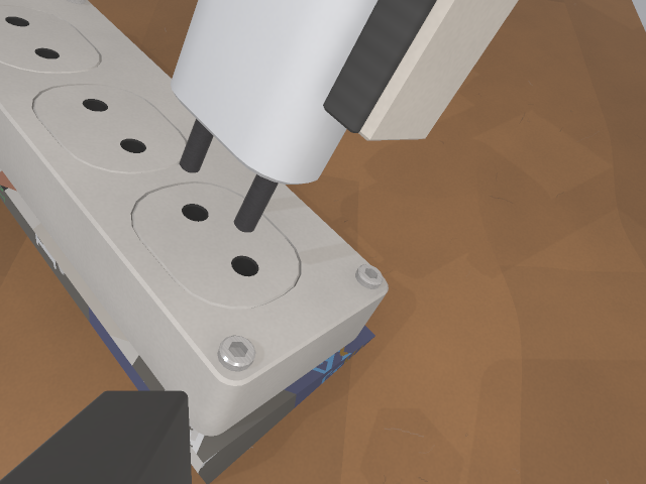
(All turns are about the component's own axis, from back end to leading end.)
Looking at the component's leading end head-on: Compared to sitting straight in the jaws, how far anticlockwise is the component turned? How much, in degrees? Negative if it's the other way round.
0
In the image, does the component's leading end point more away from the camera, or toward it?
Away
